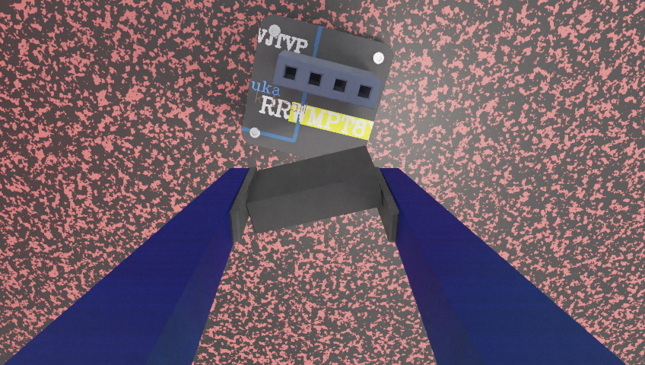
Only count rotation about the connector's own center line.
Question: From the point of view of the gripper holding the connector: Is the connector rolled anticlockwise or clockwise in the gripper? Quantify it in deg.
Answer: Anticlockwise, 14°
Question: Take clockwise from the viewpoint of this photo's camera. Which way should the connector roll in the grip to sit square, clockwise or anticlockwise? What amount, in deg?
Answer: Clockwise, 14°
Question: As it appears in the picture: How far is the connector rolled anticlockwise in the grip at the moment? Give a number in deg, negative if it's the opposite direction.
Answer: 14
